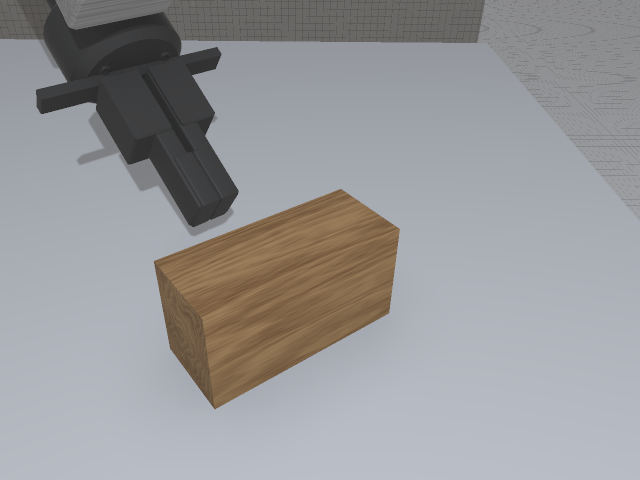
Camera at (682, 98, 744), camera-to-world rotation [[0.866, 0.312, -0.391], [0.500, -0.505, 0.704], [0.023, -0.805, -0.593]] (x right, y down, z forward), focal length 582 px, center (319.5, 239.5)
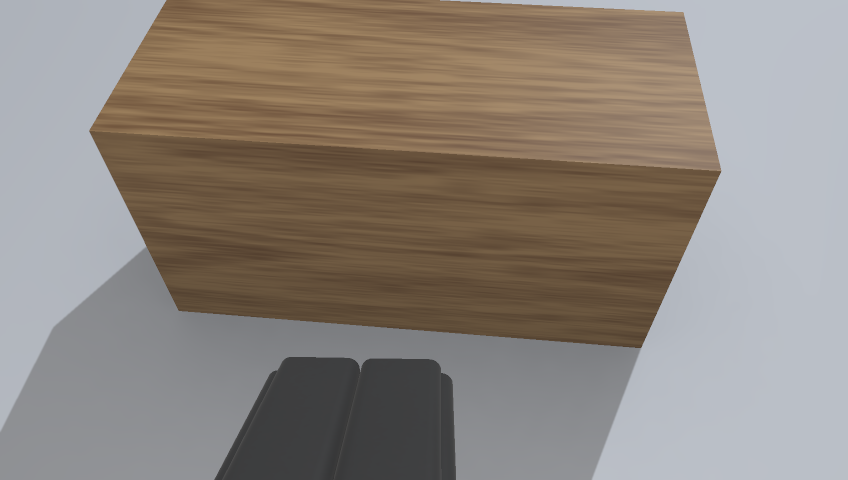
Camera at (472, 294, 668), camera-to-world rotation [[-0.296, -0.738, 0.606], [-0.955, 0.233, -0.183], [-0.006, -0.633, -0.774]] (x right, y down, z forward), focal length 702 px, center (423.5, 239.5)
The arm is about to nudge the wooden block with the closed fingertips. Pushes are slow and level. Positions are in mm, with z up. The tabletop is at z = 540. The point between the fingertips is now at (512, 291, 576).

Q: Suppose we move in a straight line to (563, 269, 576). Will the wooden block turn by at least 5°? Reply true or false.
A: false

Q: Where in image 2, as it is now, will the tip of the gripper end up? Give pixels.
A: (413, 159)

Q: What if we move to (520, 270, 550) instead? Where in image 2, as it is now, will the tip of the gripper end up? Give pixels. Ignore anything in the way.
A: (480, 426)

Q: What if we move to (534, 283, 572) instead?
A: (380, 314)
